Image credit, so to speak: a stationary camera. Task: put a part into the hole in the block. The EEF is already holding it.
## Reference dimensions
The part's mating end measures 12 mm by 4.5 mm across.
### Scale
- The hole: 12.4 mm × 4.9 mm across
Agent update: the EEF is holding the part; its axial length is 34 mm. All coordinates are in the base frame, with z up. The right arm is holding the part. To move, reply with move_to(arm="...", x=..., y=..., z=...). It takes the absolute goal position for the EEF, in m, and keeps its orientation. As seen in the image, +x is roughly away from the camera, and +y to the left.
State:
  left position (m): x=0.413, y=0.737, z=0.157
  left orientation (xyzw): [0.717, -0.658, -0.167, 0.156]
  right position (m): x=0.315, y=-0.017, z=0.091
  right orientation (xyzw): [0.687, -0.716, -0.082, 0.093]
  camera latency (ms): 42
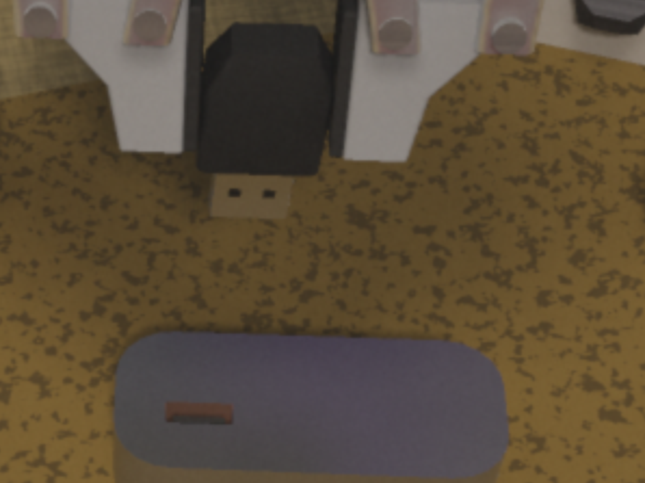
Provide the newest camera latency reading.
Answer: 42 ms
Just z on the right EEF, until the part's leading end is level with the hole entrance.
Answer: move_to(arm="right", x=0.315, y=-0.017, z=0.035)
